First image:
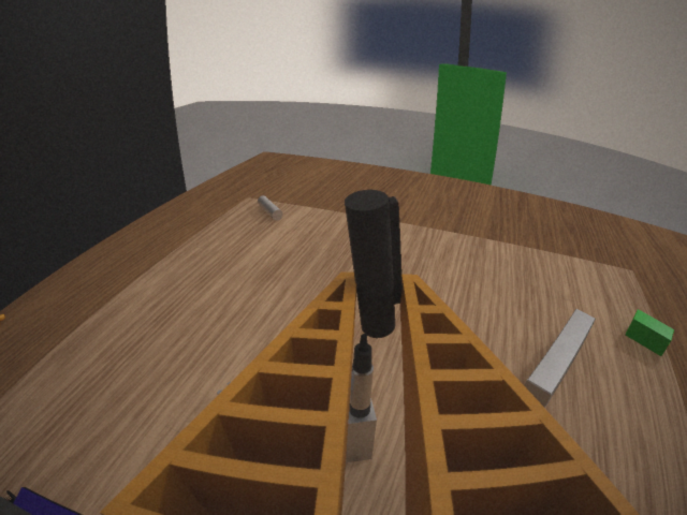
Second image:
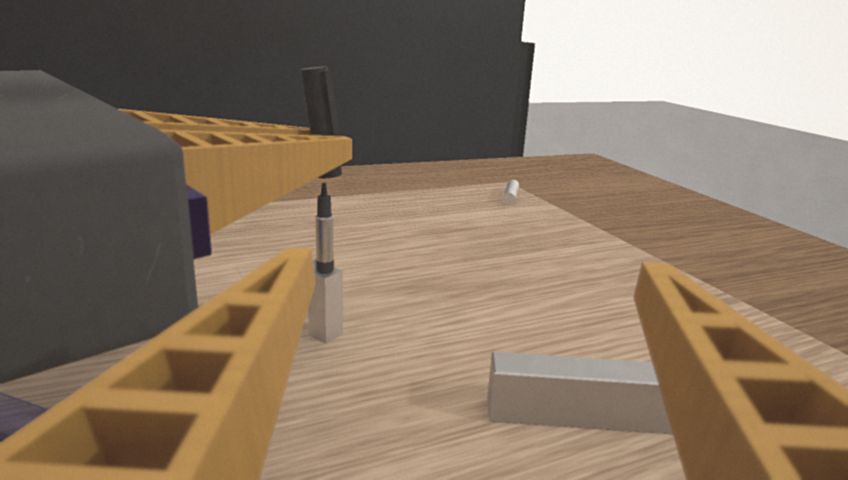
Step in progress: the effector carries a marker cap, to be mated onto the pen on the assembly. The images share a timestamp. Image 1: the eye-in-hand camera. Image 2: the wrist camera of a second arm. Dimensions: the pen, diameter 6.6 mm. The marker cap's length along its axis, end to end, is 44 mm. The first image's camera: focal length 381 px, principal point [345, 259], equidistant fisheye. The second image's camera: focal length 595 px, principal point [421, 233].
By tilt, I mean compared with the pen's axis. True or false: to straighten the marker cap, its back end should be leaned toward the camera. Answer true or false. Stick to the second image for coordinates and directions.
true
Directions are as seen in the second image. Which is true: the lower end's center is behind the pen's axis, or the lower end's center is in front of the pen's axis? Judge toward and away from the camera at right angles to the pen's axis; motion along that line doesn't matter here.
In front
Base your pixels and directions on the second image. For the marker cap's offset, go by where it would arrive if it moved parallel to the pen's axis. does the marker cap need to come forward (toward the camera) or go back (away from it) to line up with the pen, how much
back, 3.6 mm
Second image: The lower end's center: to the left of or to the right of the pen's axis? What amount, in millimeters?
Right, 2.5 mm
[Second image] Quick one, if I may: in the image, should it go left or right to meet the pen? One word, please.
left
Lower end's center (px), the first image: [378, 325]
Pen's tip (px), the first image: [363, 335]
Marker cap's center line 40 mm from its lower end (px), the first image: [367, 215]
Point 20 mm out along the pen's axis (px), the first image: [366, 285]
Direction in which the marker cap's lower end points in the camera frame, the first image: [0.12, 0.80, 0.59]
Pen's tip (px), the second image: [323, 183]
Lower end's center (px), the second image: [329, 175]
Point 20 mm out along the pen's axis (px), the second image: [323, 137]
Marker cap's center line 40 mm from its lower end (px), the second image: [315, 79]
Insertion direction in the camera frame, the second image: [-0.05, 0.93, 0.36]
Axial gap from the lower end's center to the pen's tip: 4.4 mm
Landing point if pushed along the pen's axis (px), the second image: [329, 185]
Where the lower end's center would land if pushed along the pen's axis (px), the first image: [377, 335]
